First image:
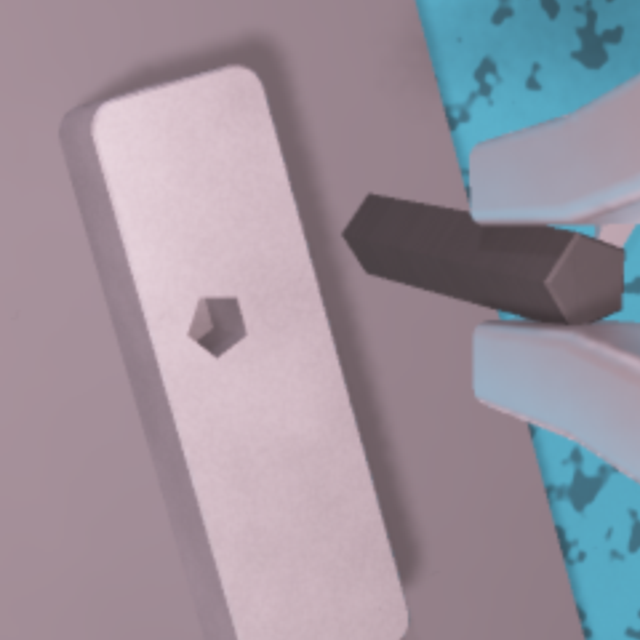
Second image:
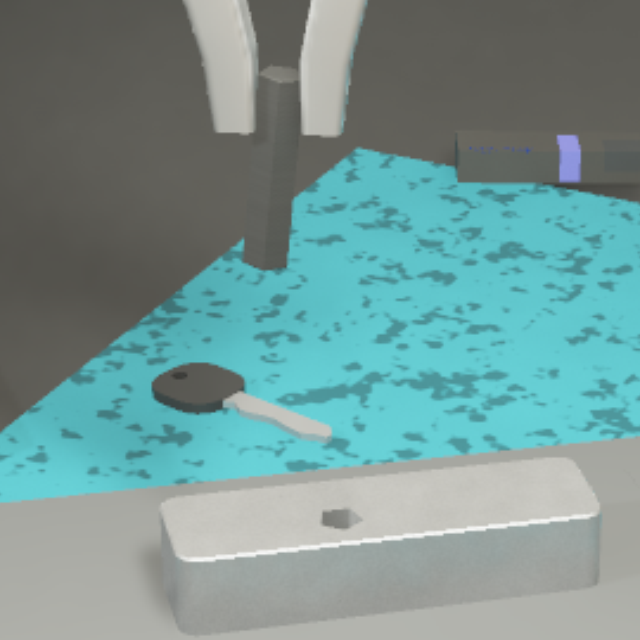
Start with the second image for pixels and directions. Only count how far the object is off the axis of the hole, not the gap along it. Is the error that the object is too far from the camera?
No

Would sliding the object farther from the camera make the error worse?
No

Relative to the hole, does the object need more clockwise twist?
No.

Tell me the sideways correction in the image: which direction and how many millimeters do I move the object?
Right, 16 mm

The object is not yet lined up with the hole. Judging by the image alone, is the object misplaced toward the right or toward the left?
Toward the left

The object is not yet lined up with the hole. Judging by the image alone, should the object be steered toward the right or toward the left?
Toward the right

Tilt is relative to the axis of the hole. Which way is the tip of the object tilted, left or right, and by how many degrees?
Left, 5.3 degrees

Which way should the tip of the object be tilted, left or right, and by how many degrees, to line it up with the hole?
Right, 5.3 degrees

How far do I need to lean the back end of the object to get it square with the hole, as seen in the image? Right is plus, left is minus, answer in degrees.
-5.3°
